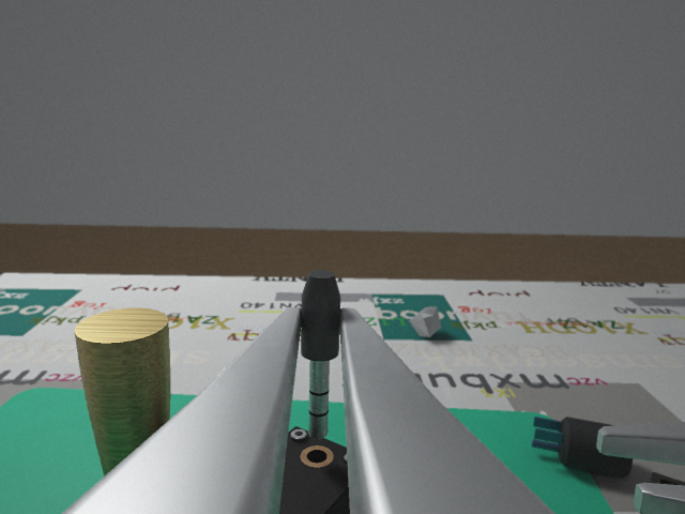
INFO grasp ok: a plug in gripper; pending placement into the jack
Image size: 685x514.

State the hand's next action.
It's lined up and straight, so slide it straight in.
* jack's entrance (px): (316, 456)
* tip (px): (318, 435)
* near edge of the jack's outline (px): (316, 463)
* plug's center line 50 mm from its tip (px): (321, 292)
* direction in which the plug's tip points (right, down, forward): [-0.03, 0.96, 0.28]
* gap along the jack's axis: 8.1 mm
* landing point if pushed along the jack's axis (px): (317, 456)
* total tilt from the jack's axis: 0°
